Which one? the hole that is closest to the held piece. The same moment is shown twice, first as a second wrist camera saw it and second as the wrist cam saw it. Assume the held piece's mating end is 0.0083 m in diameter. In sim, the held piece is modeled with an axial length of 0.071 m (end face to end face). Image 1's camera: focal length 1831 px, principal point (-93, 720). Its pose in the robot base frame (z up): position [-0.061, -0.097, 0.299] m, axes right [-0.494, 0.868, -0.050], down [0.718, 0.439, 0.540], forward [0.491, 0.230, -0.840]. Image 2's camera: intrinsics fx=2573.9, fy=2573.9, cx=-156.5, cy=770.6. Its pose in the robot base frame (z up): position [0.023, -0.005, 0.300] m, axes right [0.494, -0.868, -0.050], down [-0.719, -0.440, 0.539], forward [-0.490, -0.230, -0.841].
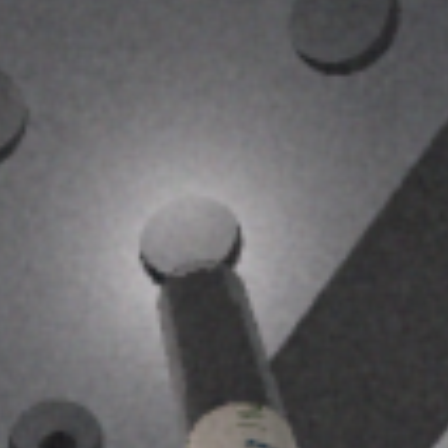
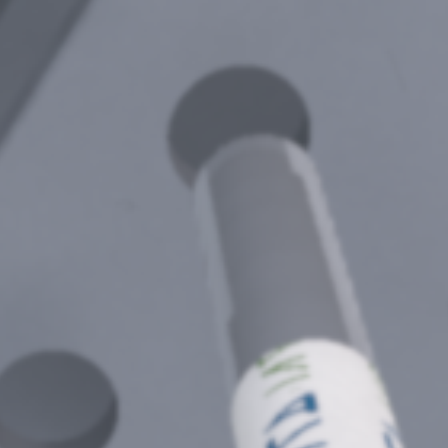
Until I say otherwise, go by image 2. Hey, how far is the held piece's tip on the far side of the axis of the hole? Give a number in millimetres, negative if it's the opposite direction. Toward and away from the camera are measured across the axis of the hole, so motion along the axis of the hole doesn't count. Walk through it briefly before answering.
Image 2: tip at (255, 190), hole at (238, 135)
Image 1: tip at (201, 299), hole at (190, 246)
Let g be the gap along the axis, d the offset away from image 2's camera, and s the offset to the right in image 2
s ≈ 0.2 mm
In image 2 it looks 3.7 mm out along the axis: 0.33 g + 0.94 d = 3.7
In image 1 it looks 4.9 mm out along the axis: 0.32 g - 0.95 d - 0.01 s = 4.9
Solving: g = 13.2 mm, d = -0.7 mm
=> -0.7
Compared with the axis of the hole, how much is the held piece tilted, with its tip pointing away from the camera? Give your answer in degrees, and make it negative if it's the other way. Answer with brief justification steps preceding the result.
If it were straight, the held piece would be seen about 21° from end-on
It's seen about 21° from end-on
Its back end leans 21 - 21 = 0°
=> 0
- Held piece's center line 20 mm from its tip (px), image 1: (221, 380)
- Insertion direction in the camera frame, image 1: [0.05, -0.54, 0.84]
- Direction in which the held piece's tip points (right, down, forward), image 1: [0.05, -0.54, 0.84]
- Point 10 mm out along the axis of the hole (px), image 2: (250, 184)
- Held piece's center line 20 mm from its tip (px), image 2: (283, 307)
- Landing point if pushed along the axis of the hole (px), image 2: (239, 125)
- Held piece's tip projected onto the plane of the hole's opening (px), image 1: (189, 253)
